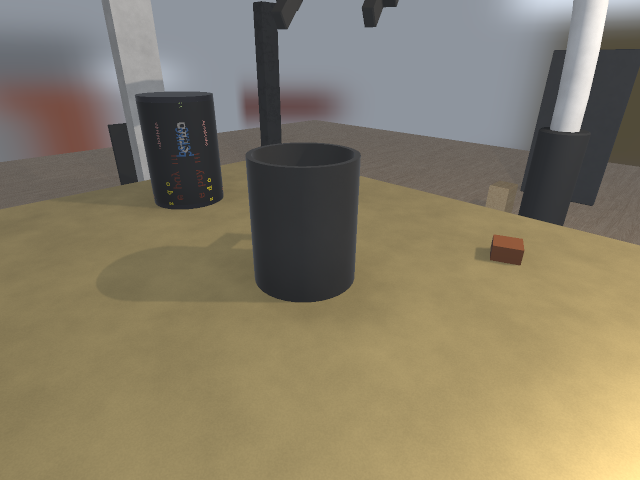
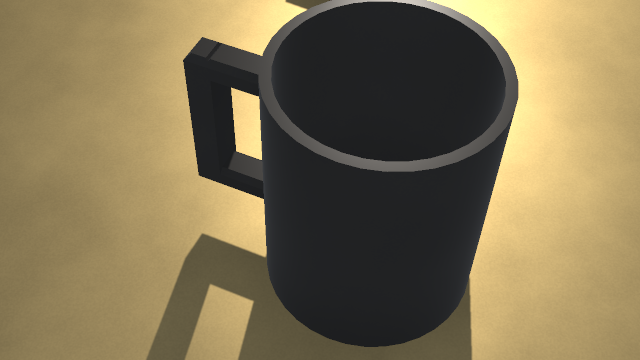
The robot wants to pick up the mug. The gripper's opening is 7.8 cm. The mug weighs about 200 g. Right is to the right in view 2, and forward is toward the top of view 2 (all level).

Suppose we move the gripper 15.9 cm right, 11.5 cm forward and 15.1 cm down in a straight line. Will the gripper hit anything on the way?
No
